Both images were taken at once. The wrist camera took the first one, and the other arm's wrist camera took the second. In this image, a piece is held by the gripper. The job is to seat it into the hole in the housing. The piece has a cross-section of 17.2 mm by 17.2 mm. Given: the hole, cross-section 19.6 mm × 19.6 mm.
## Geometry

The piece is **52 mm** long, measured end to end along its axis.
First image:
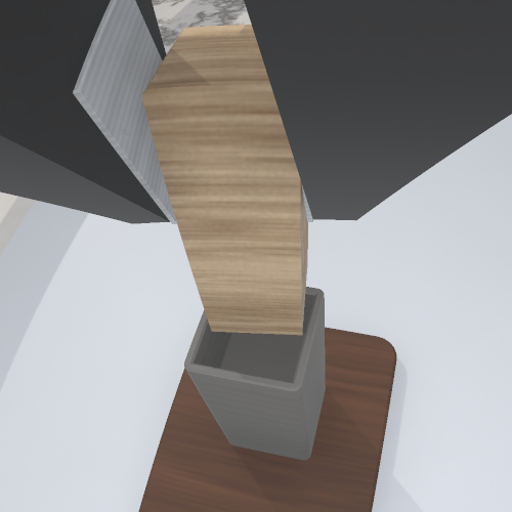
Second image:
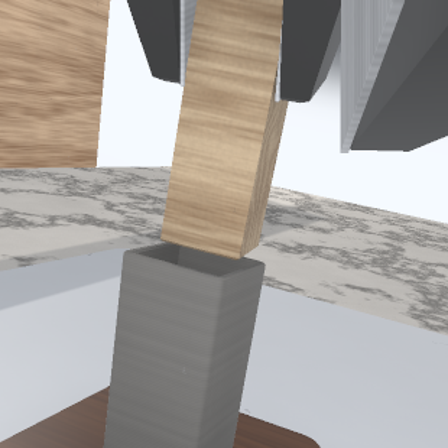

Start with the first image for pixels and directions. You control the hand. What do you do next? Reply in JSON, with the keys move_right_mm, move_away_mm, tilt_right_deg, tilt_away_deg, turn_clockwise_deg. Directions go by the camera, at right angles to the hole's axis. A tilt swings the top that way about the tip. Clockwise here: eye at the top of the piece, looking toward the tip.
{"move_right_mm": -2.5, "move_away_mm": -5.3, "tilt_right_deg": -2, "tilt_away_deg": 1, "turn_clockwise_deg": 9}
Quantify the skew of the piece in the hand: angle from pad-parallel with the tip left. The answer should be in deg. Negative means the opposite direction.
3
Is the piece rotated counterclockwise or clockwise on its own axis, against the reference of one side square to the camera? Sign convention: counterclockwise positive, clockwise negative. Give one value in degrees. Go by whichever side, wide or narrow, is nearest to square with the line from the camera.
-13
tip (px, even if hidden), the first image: [261, 296]
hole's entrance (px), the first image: [255, 327]
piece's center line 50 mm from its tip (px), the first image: [234, 65]
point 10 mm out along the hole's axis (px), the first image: [247, 297]
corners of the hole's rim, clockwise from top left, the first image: [223, 280], [315, 294], [292, 381], [192, 362]
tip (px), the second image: [211, 244]
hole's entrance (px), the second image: [197, 257]
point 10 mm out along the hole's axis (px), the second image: [204, 210]
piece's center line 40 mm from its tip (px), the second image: [247, 47]
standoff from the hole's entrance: 2.0 mm
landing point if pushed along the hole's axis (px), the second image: [209, 253]
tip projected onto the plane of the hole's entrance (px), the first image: [262, 302]
